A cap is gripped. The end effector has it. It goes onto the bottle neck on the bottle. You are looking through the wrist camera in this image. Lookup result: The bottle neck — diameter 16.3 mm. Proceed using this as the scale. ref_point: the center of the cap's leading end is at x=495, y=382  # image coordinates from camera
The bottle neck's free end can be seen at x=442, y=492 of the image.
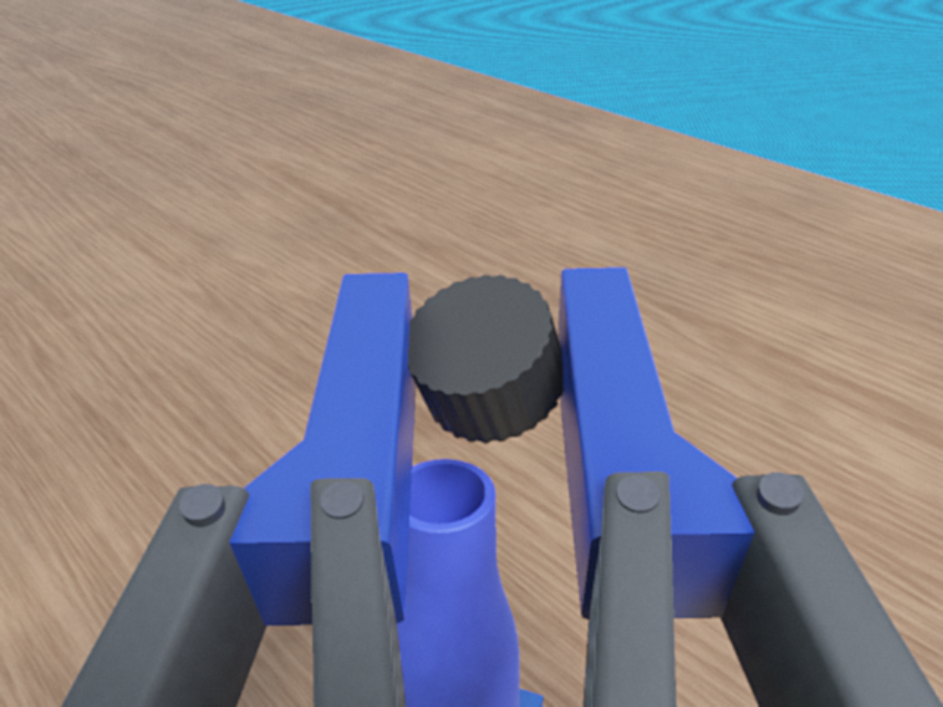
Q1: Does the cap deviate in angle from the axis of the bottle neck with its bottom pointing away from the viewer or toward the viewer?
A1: away

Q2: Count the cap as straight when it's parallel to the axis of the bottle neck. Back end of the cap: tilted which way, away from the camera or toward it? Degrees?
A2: Toward the camera, 16°

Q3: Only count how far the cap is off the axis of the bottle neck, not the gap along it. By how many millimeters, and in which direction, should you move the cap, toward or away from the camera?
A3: 4.2 mm toward the camera

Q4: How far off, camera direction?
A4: 4.2 mm too far from the camera.

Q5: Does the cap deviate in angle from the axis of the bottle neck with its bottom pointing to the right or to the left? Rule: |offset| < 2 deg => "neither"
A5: right

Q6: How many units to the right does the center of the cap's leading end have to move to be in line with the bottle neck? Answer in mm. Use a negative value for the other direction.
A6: -8.6

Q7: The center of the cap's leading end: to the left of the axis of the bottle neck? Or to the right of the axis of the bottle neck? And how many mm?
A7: 8.6 mm right
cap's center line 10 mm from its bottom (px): x=478, y=339
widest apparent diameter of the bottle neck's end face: 106 px
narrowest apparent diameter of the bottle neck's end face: 73 px
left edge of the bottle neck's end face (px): x=389, y=494
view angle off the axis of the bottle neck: 47 deg
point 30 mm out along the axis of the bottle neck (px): x=431, y=327
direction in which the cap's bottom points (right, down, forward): [0.25, 0.61, 0.75]
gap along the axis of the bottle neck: 17.4 mm
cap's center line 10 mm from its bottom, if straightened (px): x=494, y=324
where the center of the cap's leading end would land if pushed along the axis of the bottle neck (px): x=496, y=471
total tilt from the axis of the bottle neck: 21 deg
